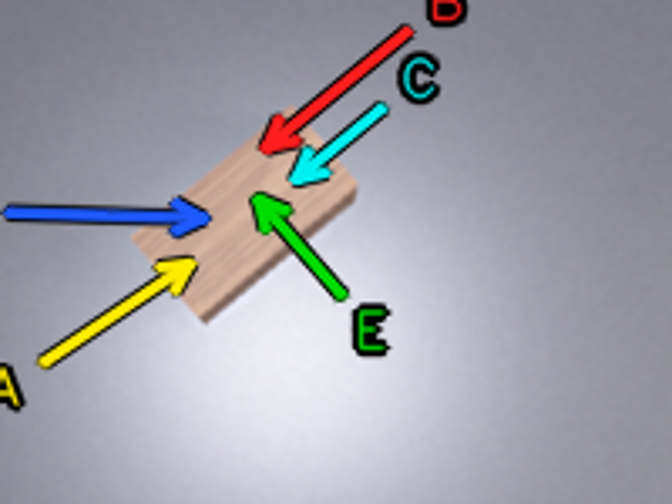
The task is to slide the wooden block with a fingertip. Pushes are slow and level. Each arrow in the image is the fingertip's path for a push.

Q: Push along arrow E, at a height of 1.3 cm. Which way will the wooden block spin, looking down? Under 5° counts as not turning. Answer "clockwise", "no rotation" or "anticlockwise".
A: anticlockwise
